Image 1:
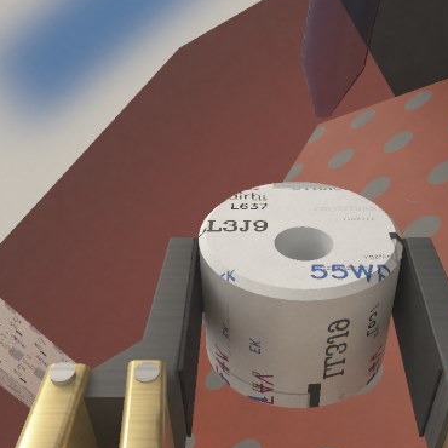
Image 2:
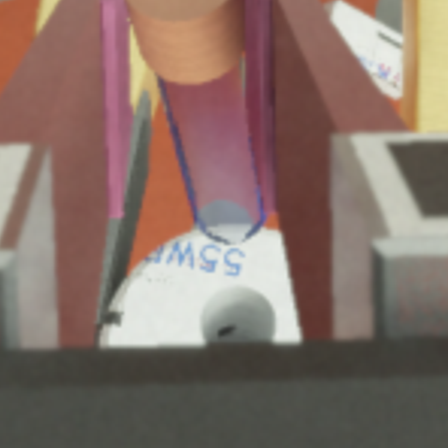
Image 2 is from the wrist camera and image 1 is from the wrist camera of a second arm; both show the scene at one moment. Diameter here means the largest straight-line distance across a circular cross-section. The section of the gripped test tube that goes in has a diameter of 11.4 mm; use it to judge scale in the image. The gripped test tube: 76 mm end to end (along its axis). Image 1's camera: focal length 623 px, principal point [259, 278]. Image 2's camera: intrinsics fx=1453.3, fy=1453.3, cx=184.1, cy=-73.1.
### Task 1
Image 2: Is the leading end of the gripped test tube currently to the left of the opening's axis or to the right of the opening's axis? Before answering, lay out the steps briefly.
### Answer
Leading end at [235, 235], opening at [238, 323]
Gap along the axis ≈ 32.8 mm
Pushed straight in, it lands at [233, 294]
Its miss has a component of 6.9 px to the left
Scale that way ≈ 5.75 px/mm
Offset = 6.9 / 5.75 = 1.2 mm
Answer: left
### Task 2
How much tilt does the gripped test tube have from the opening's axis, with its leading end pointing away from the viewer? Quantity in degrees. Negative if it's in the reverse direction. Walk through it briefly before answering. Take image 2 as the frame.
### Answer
If it were straight, the gripped test tube would be seen about 18° from end-on
It's seen about 23° from end-on
Its back end leans 23 - 18 = 5° away from the viewer, so its leading end points toward the viewer
Answer: -5
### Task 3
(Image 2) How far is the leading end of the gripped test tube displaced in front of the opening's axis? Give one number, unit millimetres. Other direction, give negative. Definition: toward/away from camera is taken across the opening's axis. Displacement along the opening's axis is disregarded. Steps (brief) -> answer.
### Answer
Image 2: leading end at [235, 235], opening at [238, 323]
Image 1: leading end at [322, 114], opening at [303, 243]
Let g be the gap along the axis, d the offset away from image 2's camera, and s the offset to the right in image 2
s ≈ -1.2 mm
In image 2 it looks 13.1 mm out along the axis: 0.25 g + 0.97 d + 0.01 s = 13.1
In image 1 it looks 24.2 mm out along the axis: 0.82 g - 0.56 d - 0.11 s = 24.2
Solving: g = 32.8 mm, d = 5.1 mm
Answer: -5.1
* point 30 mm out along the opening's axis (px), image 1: [310, 117]
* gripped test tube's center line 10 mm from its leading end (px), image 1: [332, 63]
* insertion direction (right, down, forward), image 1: [0.00, 0.78, 0.62]
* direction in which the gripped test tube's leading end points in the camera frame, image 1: [-0.11, 0.73, 0.67]
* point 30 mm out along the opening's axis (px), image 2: [241, 273]
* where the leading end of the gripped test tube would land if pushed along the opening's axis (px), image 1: [312, 255]
